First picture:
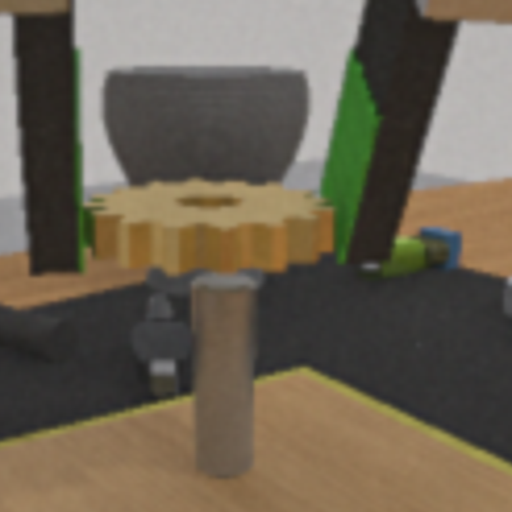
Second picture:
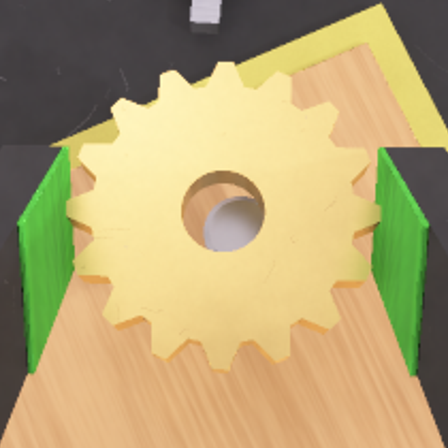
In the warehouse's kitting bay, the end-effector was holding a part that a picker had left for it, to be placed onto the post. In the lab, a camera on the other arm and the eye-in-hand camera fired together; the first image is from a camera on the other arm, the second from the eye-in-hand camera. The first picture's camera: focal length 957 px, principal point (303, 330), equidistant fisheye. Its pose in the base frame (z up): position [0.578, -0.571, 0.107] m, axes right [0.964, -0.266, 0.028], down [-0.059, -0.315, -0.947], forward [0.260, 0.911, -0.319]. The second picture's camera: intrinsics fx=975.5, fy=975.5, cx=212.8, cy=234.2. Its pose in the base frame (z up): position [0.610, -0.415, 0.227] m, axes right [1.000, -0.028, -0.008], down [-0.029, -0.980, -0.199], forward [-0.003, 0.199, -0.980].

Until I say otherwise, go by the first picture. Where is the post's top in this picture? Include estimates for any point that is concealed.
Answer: (224, 279)

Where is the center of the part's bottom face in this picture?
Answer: (209, 242)

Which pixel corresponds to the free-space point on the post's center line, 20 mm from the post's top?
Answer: (224, 187)

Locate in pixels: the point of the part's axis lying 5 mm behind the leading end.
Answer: (209, 219)

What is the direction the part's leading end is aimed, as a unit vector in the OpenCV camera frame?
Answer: [-0.03, 0.95, 0.32]

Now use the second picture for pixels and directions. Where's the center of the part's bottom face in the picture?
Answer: (223, 222)

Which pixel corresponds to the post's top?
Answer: (240, 230)

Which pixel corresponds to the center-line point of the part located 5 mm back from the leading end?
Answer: (223, 215)

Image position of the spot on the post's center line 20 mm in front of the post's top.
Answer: (242, 205)

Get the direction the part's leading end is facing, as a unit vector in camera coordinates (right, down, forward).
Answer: [0.01, 0.20, 0.98]

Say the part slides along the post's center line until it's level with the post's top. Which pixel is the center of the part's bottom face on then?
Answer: (222, 231)

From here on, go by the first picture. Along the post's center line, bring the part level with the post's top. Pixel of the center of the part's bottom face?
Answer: (209, 280)

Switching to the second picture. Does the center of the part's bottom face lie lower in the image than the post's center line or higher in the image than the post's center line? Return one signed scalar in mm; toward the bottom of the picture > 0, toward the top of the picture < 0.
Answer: 0.2

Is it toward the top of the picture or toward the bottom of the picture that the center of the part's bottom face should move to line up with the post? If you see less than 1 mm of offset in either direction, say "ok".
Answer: ok

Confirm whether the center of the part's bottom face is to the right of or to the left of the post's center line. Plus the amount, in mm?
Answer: left, 3.2 mm

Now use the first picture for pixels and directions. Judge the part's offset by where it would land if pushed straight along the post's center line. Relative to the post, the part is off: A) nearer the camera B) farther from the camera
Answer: A

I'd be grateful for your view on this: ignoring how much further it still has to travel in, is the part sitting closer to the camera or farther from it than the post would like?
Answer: closer
